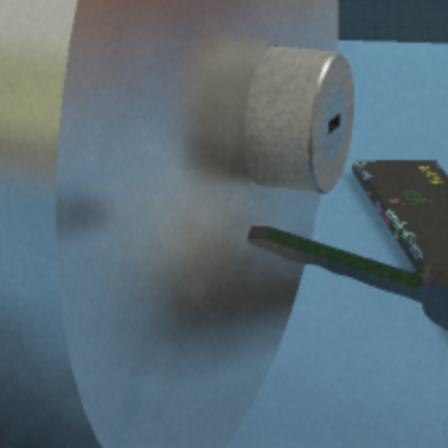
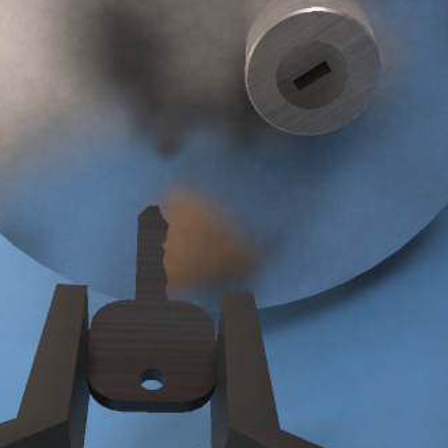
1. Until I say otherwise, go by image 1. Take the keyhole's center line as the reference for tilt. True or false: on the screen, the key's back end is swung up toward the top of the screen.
False
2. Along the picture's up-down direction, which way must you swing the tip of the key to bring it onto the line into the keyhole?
Downward
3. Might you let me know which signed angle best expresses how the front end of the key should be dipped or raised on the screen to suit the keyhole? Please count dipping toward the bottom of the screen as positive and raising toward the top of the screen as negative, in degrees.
+9°
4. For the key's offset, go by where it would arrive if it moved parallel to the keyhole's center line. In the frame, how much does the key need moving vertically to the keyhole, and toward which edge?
17.8 mm, toward the top edge
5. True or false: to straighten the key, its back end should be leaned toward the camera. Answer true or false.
true
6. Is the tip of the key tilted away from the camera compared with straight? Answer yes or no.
no
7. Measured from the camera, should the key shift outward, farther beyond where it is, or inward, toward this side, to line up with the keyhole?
Outward
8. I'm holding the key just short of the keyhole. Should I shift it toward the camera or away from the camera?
I should shift it away from the camera.
